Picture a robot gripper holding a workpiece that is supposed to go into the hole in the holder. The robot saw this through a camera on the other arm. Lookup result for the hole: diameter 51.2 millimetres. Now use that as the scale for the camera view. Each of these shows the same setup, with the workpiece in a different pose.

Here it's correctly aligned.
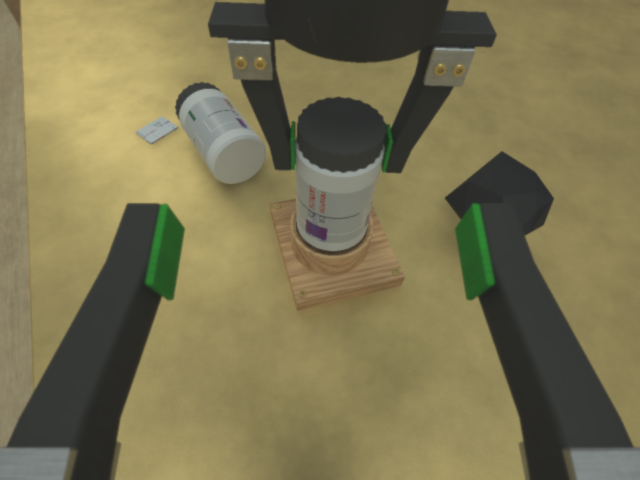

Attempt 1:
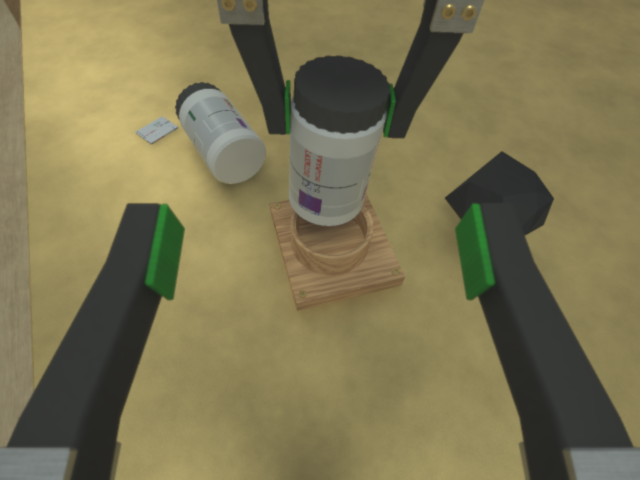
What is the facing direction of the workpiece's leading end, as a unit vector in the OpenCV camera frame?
[-0.08, 0.57, 0.82]

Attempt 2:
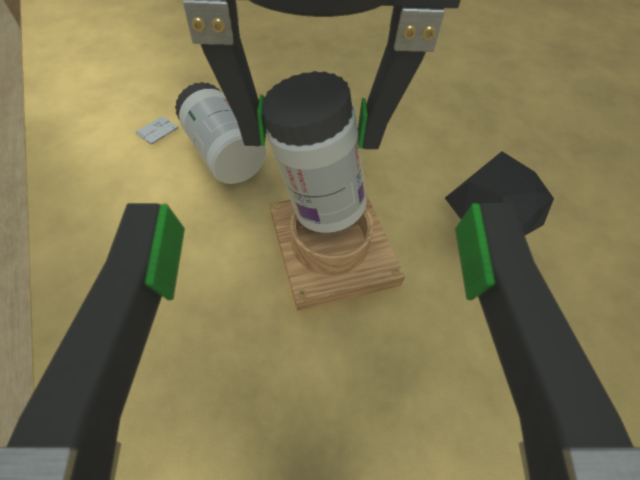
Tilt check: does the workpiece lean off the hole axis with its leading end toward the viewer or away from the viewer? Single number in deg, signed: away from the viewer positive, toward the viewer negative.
0
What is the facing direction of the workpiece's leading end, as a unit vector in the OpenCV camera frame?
[0.18, 0.58, 0.80]

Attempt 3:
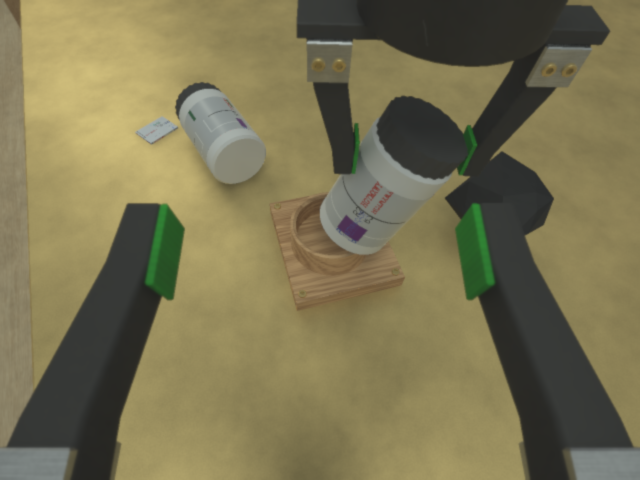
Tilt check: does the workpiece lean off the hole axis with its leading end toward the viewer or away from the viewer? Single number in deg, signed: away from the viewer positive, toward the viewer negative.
-3
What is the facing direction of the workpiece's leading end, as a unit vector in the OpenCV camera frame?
[-0.38, 0.53, 0.76]
